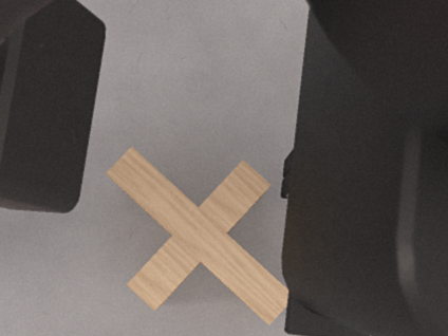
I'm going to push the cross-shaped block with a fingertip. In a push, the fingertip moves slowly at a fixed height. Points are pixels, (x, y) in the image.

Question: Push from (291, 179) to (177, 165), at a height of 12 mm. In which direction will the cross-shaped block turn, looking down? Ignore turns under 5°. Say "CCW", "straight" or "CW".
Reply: CCW

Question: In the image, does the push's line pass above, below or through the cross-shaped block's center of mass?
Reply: Above it
